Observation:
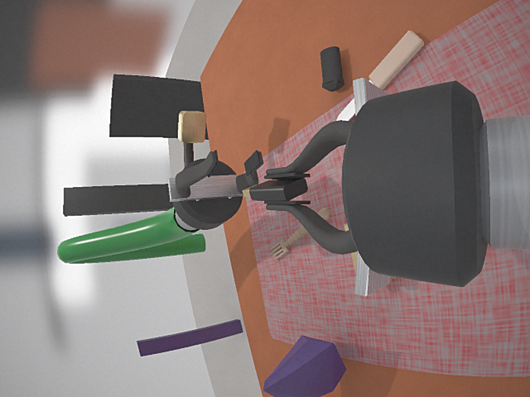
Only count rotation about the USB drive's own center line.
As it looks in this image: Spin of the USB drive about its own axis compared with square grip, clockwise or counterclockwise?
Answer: Counterclockwise
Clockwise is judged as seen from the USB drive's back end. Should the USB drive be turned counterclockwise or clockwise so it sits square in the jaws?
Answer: Clockwise
